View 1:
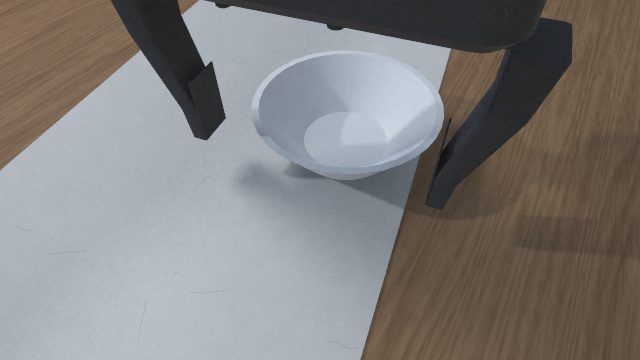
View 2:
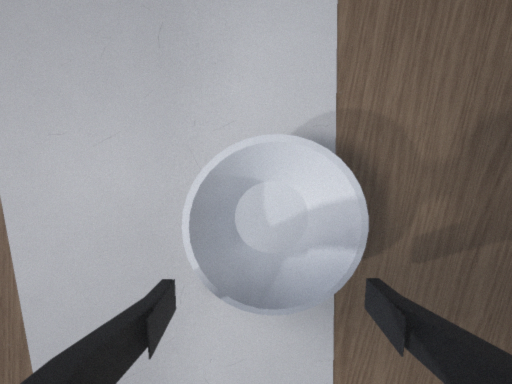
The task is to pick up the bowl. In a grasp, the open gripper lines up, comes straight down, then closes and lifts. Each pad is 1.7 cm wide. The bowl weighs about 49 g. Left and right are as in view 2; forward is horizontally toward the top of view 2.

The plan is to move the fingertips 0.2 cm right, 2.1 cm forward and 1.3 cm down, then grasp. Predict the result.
It's held firmly, and lifts cleanly.

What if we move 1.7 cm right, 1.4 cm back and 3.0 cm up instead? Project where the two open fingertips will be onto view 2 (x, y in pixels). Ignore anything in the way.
[194, 366] and [436, 363]
